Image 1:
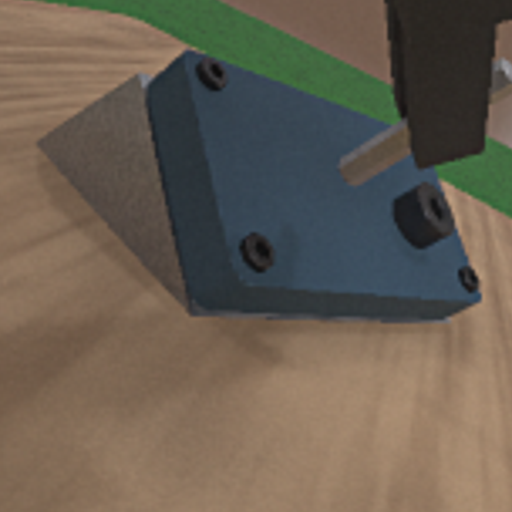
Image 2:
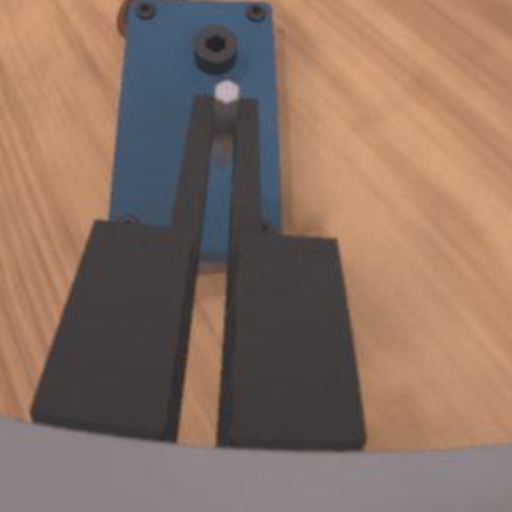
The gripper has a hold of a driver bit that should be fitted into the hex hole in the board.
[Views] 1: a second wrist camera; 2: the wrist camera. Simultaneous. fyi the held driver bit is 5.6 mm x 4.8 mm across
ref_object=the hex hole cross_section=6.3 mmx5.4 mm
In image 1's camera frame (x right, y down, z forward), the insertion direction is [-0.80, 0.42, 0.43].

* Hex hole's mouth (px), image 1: (438, 207)
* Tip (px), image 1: (347, 173)
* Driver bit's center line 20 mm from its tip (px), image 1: (439, 116)
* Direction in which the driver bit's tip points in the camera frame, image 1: [-0.80, 0.42, 0.43]
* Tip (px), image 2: (220, 159)
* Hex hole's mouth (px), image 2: (215, 42)
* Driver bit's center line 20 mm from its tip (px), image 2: (224, 123)
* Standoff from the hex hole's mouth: 5 mm
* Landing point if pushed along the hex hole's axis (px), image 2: (220, 166)
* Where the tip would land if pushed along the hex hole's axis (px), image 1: (327, 185)

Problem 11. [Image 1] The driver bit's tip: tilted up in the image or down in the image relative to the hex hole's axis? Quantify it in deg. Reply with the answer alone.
0.0°

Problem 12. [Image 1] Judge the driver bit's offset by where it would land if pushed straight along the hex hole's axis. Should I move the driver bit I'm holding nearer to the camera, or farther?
I should move it farther.
